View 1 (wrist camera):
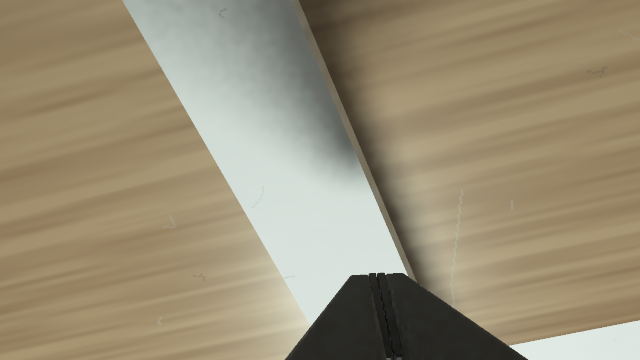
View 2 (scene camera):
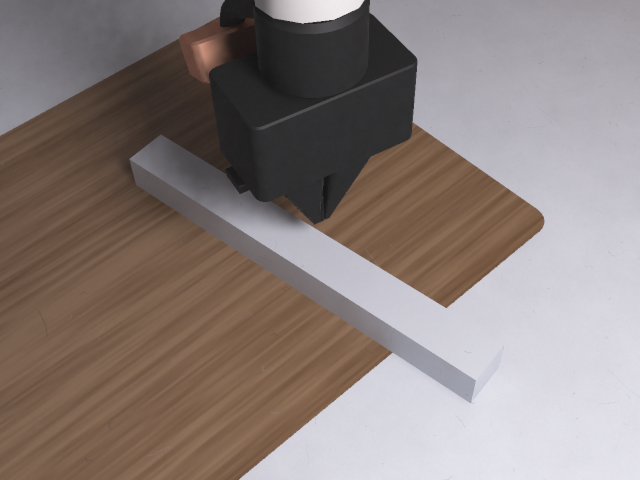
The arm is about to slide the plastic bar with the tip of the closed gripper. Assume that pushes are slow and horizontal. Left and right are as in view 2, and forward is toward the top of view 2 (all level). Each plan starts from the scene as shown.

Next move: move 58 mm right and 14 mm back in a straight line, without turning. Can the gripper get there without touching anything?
Yes

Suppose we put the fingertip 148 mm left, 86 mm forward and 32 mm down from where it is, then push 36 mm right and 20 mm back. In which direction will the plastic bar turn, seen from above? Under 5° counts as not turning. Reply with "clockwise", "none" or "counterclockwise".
none

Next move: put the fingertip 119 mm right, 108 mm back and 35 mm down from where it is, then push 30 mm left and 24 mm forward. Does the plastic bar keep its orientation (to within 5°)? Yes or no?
Yes

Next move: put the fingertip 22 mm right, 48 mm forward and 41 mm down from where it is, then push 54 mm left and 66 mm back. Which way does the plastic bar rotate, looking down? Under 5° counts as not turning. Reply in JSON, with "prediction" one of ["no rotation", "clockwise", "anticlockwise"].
{"prediction": "anticlockwise"}

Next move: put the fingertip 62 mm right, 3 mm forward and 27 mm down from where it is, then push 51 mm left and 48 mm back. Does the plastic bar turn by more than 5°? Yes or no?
Yes

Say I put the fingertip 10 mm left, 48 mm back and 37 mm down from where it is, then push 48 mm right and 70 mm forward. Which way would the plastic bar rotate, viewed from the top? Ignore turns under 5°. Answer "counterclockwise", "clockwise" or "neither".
counterclockwise

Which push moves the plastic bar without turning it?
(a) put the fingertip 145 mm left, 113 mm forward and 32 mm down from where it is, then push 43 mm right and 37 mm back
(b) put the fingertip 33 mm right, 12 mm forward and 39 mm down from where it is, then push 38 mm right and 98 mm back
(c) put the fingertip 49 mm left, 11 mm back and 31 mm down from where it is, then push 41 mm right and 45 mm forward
(a)

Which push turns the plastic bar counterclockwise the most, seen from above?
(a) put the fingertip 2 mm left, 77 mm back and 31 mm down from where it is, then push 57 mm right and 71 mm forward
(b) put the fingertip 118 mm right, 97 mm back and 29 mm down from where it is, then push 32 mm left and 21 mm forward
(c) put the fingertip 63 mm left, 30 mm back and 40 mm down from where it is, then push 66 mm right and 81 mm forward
(a)
